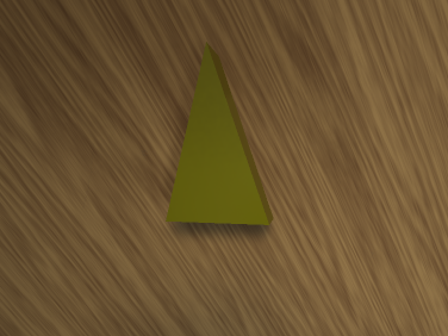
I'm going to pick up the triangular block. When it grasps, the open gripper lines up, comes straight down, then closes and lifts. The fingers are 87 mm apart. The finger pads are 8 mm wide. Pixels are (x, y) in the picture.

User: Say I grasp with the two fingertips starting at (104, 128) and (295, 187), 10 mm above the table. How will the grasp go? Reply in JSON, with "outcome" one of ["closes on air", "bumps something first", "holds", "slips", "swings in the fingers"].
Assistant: {"outcome": "holds"}
